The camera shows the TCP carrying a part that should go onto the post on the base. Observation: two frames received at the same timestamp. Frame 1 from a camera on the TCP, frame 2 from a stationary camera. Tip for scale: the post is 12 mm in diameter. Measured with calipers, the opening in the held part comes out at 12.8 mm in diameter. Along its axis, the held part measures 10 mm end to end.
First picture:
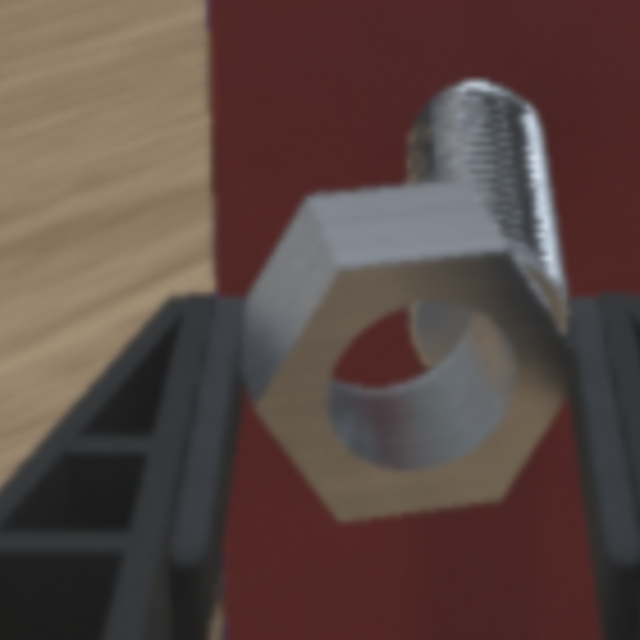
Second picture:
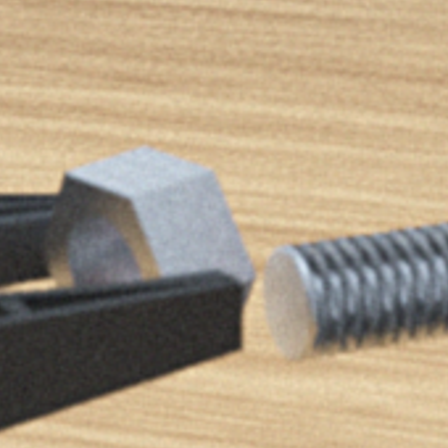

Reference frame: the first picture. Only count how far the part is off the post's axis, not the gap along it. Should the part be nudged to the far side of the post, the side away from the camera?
Yes
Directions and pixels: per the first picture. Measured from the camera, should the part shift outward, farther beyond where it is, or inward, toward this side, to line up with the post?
Outward
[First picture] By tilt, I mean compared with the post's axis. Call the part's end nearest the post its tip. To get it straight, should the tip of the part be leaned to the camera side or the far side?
Lean it 5.6° to the far side.
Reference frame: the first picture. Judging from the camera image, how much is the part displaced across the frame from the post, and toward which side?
7.3 mm toward the left
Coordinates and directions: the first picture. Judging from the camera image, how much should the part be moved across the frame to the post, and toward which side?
7.3 mm toward the right
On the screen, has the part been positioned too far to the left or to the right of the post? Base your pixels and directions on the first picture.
It has been positioned too far to the left.
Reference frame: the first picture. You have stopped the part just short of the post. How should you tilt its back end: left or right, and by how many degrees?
Left, 13.7°
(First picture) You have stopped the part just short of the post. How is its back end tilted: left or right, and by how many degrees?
Right, 13.7°
